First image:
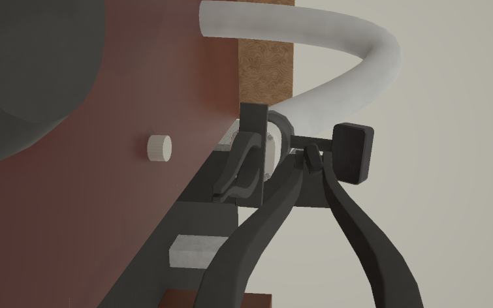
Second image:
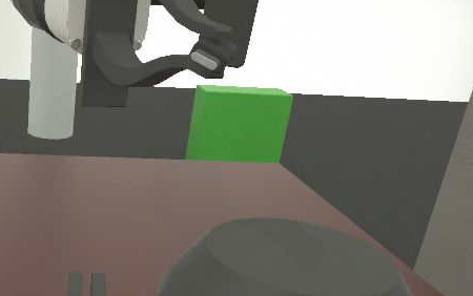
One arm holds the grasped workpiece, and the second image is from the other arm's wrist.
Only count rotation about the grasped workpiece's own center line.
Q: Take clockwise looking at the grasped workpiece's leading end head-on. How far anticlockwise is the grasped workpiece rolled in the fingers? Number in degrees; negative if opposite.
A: -20
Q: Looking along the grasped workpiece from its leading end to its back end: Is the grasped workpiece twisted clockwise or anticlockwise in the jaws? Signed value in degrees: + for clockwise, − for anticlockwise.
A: +20
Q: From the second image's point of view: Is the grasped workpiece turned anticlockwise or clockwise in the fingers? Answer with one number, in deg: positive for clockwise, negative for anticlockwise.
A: +20
